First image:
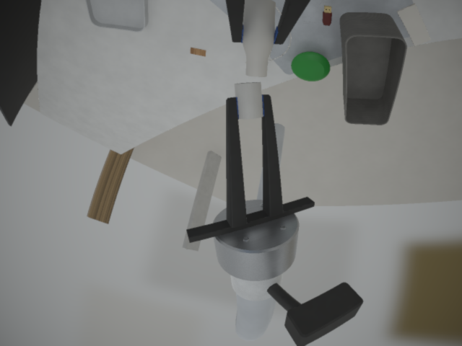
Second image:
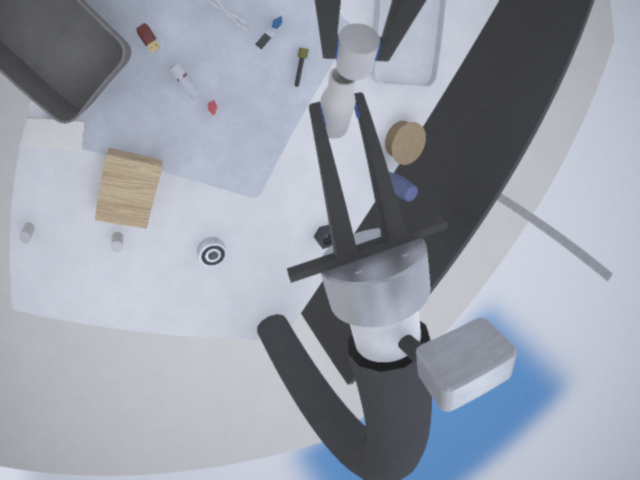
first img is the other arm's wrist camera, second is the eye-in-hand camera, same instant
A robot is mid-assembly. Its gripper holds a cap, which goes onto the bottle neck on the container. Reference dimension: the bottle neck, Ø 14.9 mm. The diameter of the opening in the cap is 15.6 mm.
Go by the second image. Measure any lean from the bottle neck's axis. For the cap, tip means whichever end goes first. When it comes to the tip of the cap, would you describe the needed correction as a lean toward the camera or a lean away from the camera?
Toward
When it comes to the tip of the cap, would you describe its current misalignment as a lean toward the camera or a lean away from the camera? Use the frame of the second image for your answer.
Away
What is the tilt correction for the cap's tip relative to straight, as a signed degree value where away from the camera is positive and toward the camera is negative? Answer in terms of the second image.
-10°
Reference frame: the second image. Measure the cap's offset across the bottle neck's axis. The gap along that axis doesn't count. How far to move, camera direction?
4.0 mm toward the camera.
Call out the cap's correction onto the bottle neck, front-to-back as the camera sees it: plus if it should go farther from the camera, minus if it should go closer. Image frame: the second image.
-4.0 mm
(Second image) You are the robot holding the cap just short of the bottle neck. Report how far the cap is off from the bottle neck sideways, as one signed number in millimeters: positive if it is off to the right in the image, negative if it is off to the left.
+4.4 mm
